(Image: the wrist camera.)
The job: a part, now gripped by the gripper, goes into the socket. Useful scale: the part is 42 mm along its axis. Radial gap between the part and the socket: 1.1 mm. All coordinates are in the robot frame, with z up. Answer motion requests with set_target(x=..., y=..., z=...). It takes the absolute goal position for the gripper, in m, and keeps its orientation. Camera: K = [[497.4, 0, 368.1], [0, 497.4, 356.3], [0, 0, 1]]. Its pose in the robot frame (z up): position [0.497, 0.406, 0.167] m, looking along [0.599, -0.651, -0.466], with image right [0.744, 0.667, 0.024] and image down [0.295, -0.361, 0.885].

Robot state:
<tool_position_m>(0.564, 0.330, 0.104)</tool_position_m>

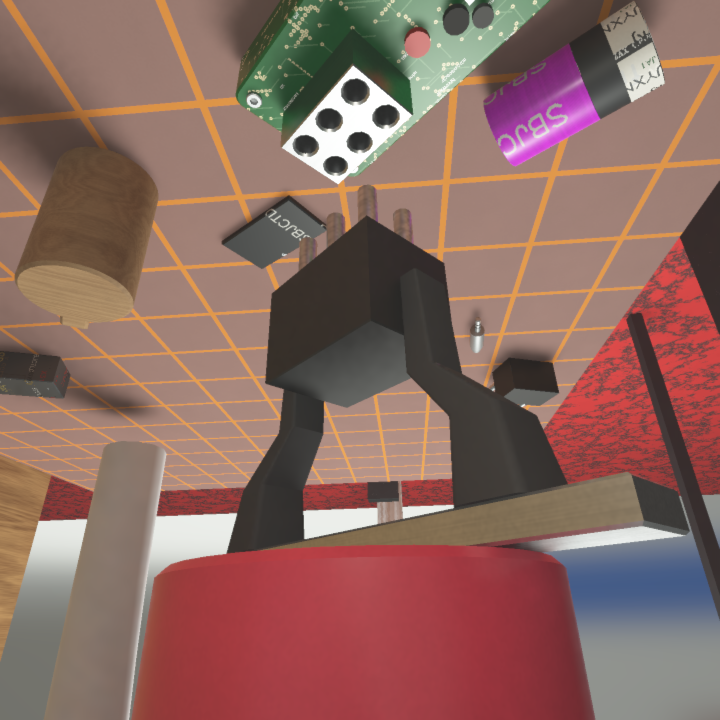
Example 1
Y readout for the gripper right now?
0.330 m

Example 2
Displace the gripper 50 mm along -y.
set_target(x=0.564, y=0.280, z=0.104)
